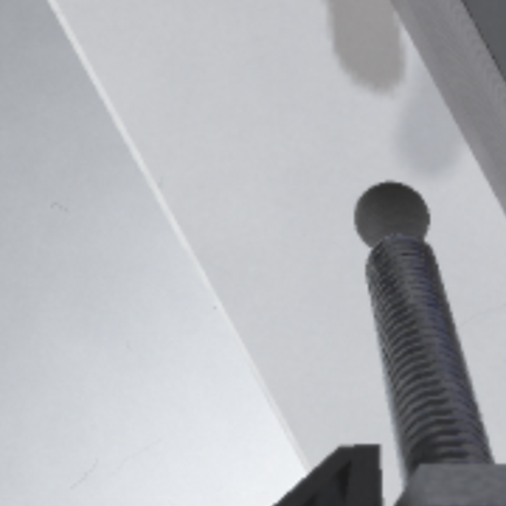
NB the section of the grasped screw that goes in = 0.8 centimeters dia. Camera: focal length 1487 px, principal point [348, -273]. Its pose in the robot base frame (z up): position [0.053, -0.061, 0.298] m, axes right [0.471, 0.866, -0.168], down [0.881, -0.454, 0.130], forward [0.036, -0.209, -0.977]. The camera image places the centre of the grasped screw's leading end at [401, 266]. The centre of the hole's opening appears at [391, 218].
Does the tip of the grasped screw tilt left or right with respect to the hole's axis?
Left
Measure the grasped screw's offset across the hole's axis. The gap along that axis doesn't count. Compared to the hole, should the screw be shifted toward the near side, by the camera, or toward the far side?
Toward the near side, 1 mm.
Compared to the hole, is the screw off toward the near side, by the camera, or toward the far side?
Toward the far side, 1 mm.
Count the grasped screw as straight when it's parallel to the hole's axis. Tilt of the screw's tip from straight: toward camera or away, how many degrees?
Away, 2°
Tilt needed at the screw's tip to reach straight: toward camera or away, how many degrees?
Toward, 2°
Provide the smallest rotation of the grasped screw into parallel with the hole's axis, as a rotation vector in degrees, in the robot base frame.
[8, -4, 0]
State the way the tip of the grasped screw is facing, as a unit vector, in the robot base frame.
[-0.07, -0.23, -0.97]
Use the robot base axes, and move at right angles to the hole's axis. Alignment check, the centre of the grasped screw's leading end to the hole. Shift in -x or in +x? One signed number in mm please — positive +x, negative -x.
-2
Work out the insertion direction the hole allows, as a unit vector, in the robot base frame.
[0.00, -0.09, -1.00]
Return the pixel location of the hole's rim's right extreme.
[429, 224]
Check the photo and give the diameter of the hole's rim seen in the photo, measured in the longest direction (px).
77 px
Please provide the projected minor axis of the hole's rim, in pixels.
72 px
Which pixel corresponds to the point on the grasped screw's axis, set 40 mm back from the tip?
[451, 485]
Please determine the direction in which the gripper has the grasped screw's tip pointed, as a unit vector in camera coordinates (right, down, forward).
[-0.07, -0.08, 0.99]
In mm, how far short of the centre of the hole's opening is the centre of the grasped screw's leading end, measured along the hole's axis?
9 mm
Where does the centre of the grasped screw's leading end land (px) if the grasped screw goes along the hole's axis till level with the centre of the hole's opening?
[405, 232]
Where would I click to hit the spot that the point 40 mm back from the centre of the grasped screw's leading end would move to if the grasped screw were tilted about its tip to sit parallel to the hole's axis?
[373, 488]
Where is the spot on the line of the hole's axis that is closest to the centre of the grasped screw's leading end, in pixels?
[386, 252]
